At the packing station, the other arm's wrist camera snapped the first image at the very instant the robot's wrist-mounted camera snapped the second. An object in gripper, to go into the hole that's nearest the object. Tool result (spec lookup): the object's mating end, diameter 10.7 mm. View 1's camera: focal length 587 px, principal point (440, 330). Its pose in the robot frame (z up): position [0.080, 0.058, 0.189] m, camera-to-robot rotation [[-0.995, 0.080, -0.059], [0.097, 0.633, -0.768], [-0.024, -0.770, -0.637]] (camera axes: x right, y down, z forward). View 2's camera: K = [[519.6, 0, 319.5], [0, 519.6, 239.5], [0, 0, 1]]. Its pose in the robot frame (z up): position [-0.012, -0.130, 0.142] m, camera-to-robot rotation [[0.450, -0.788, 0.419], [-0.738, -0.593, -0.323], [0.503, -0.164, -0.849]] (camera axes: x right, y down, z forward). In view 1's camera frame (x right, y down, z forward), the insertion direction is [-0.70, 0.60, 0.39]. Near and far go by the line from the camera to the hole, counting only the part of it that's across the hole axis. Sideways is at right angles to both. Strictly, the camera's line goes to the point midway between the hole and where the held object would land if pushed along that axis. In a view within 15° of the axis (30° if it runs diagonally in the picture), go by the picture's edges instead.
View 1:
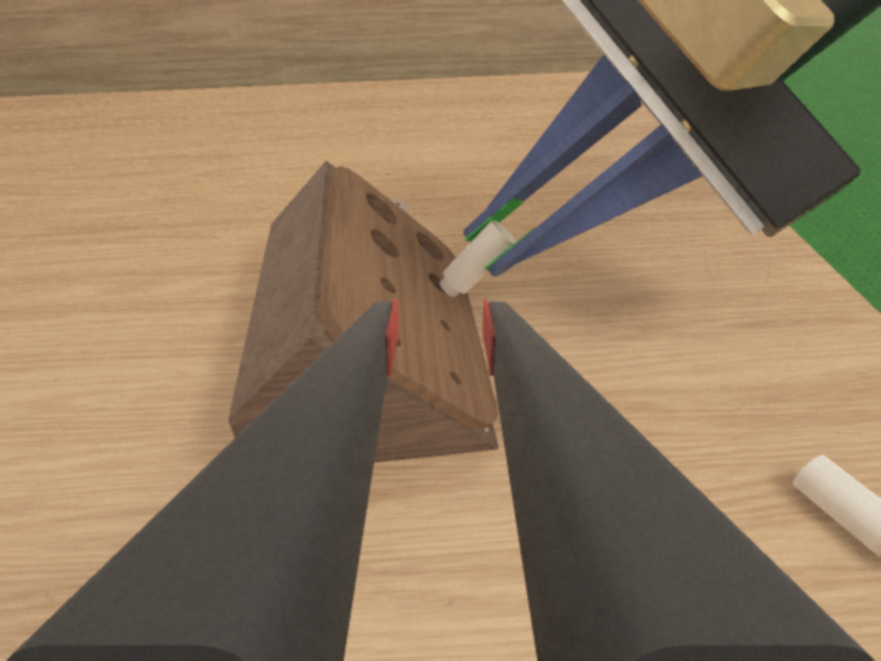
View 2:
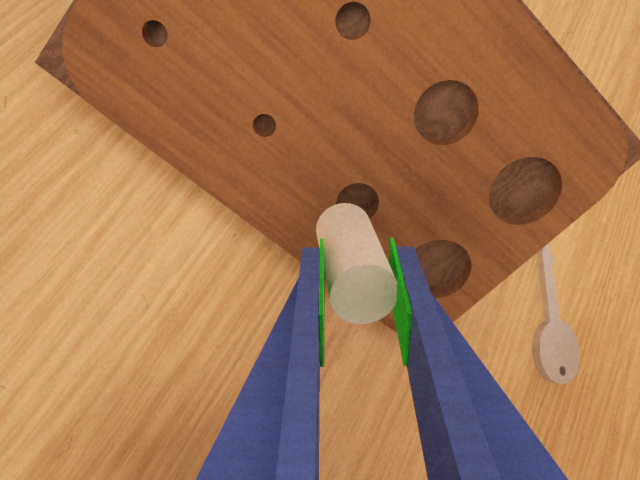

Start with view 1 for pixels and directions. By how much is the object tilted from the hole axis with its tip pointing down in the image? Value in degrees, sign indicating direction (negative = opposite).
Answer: 3
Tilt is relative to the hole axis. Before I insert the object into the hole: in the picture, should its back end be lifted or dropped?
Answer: Dropped
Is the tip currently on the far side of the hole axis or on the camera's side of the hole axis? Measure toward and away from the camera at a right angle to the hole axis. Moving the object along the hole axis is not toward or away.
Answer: far side
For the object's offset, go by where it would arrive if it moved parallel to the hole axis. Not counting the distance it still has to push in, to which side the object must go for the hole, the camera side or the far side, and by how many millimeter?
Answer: To the camera side, 3.5 mm.
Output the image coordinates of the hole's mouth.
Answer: (437, 282)
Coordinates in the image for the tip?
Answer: (447, 289)
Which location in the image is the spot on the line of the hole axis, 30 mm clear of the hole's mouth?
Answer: (481, 241)
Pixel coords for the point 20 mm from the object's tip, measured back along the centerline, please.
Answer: (474, 261)
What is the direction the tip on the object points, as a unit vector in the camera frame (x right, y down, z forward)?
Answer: [-0.65, 0.65, 0.40]
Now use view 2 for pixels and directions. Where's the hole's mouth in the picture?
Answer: (357, 203)
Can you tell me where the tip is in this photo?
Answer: (340, 220)
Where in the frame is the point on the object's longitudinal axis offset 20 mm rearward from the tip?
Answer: (351, 252)
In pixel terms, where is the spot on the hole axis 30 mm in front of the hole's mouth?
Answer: (370, 254)
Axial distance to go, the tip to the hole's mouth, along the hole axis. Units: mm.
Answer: 0.5 mm
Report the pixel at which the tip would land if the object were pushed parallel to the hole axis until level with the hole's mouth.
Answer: (340, 220)
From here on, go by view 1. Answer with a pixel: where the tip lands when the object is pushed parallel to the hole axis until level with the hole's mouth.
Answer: (447, 289)
